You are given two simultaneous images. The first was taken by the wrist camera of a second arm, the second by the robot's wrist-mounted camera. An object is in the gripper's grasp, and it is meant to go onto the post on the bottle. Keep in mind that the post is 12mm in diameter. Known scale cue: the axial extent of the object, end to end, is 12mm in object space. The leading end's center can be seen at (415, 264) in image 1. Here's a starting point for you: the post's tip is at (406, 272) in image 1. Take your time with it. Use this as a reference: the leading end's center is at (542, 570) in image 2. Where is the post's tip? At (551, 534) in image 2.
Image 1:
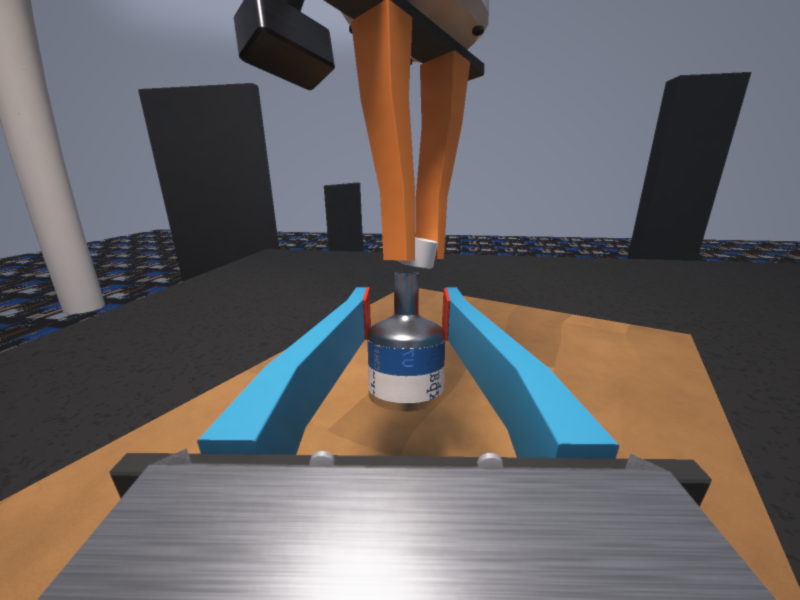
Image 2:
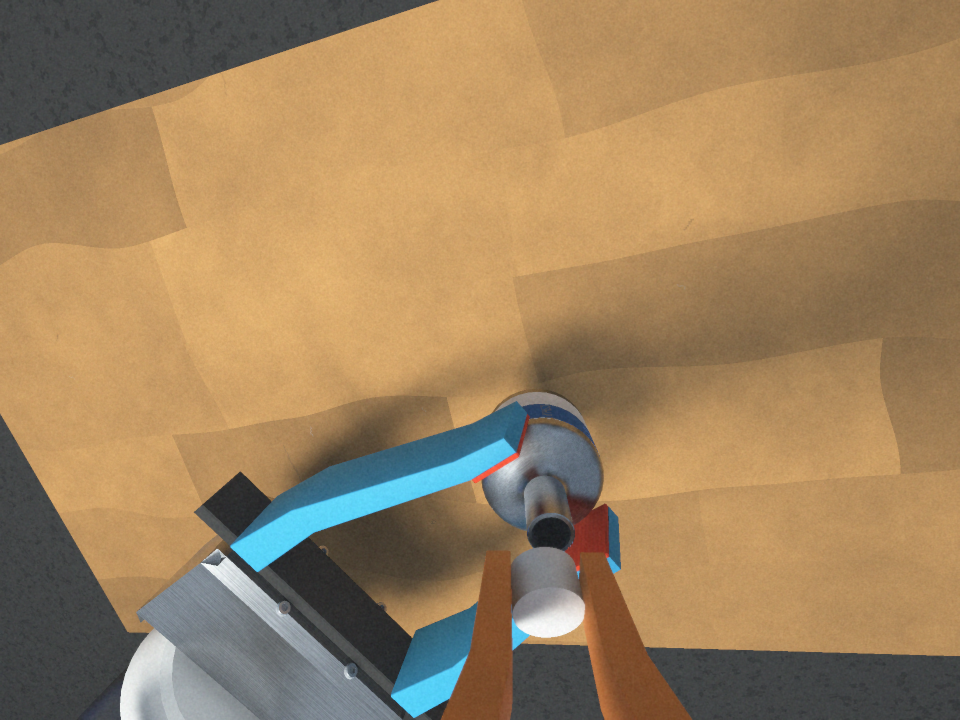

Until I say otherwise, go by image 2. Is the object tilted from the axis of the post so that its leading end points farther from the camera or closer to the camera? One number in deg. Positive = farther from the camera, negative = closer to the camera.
-11
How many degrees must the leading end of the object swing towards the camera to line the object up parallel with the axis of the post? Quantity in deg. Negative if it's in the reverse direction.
-11
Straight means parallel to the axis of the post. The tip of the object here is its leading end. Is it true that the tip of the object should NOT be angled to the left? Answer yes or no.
yes
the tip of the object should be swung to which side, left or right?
right
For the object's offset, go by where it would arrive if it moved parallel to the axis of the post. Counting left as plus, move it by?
-3.3 mm
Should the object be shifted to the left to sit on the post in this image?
No
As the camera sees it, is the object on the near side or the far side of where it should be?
the far side
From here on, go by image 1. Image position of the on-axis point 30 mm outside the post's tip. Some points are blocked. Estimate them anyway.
(406, 208)
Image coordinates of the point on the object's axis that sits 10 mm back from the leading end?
(419, 242)
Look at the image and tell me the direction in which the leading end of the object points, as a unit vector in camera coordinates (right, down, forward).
[-0.18, 0.96, 0.23]
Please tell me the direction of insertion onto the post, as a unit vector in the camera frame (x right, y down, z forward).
[0.00, 0.99, 0.16]
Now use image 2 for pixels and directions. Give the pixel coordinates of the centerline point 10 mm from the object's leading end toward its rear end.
(548, 607)
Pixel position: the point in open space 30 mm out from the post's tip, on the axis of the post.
(566, 629)
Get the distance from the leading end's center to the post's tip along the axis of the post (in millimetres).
4.4
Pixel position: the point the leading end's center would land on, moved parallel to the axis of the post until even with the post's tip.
(540, 559)
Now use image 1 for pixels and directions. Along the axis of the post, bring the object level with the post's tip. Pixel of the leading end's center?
(415, 274)
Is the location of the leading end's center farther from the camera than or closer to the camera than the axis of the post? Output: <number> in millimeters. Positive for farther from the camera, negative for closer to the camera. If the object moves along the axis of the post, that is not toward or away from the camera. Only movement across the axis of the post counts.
-6.3
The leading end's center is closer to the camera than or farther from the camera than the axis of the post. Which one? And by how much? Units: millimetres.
6.3 mm closer
